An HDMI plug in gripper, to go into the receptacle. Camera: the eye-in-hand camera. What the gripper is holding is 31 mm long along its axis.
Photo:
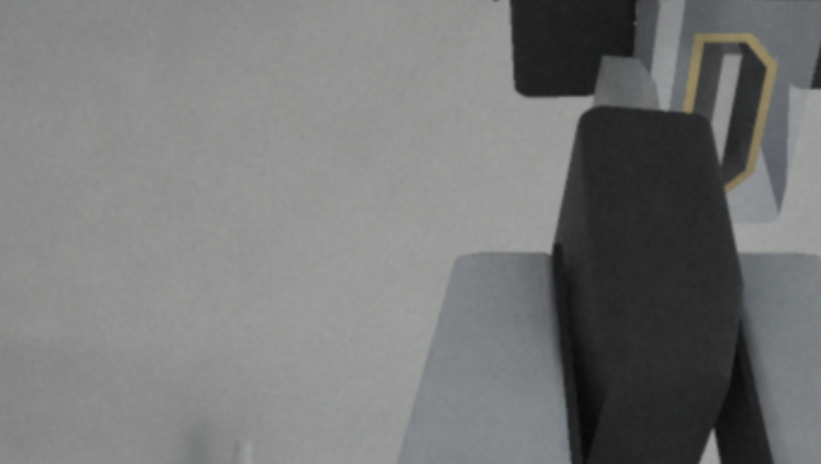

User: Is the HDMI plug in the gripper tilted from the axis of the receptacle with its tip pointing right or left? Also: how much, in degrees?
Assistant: Right, 1°
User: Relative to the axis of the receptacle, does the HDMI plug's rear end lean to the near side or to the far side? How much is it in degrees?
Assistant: Far side, 1°
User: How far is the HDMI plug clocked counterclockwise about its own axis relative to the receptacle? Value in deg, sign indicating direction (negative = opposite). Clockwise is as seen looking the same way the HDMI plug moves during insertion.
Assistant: -5
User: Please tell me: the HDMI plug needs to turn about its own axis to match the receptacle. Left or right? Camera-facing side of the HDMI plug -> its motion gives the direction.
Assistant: Left
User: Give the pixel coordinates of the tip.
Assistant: [615, 129]
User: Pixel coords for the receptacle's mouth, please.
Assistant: [723, 120]
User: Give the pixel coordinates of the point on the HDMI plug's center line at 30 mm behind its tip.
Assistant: [649, 429]
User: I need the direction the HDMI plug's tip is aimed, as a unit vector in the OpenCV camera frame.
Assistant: [0.02, -0.71, 0.70]
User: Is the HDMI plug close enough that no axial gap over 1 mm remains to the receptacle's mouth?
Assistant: Yes
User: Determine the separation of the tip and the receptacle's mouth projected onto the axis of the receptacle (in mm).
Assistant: 0 mm
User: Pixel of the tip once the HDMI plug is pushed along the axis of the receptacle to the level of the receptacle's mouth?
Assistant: [614, 127]
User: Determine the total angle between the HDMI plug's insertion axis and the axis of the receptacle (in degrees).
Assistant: 1°
